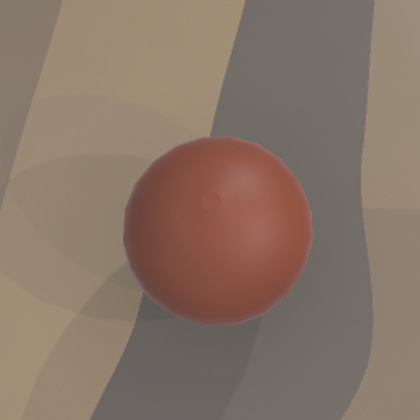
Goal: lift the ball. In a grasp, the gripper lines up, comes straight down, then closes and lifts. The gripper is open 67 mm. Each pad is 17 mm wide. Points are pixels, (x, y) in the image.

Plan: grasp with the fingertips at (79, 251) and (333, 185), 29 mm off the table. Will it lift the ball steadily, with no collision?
Yes
